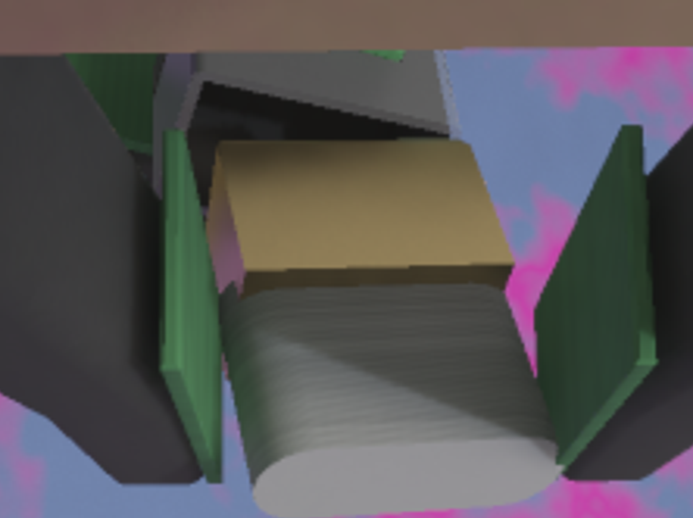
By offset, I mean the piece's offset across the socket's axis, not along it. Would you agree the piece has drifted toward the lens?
Yes
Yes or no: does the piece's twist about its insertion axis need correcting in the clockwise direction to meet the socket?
Yes
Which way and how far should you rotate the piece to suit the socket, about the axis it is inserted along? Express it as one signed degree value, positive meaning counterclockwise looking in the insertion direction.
-9.3°
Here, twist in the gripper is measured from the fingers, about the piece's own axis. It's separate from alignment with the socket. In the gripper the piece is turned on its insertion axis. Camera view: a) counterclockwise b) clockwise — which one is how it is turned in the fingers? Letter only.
b
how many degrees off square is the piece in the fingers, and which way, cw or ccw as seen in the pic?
9.8° cw
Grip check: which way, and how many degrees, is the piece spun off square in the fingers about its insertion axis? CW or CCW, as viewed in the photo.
CW 9.8°
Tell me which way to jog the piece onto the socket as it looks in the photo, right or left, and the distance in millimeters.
Left, 2.4 millimeters
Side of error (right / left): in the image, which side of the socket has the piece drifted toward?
Right
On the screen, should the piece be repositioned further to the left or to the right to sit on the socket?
It should be repositioned further to the left.
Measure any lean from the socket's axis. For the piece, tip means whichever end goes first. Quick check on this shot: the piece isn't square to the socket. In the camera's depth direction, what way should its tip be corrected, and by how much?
Away from the camera, 2.2°
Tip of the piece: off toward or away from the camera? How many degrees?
Toward, 2.2°
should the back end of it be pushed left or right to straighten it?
left
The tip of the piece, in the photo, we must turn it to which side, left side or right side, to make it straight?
right
